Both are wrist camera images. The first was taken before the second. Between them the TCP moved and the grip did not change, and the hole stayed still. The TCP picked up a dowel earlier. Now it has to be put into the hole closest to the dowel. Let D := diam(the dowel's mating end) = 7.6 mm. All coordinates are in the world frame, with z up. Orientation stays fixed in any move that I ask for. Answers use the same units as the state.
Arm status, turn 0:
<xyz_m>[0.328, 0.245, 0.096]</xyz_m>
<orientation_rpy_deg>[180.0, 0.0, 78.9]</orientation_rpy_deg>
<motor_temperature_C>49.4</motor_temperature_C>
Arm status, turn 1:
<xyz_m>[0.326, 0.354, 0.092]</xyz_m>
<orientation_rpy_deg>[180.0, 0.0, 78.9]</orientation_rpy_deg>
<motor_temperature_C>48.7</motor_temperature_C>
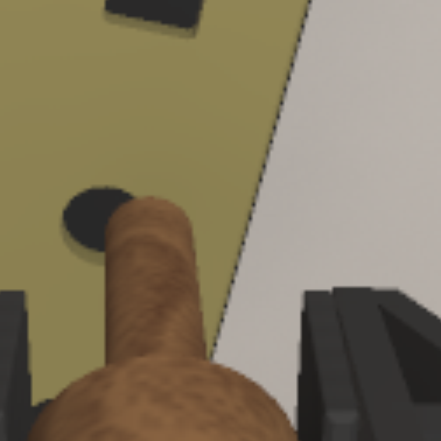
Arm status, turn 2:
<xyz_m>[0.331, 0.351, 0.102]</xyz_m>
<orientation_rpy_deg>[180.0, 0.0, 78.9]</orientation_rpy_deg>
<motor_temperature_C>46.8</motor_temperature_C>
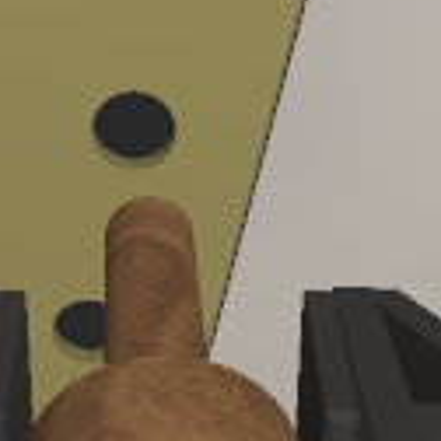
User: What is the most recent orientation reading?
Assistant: [180.0, 0.0, 78.9]
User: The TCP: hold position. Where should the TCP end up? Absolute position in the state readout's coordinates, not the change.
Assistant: [0.331, 0.351, 0.102]
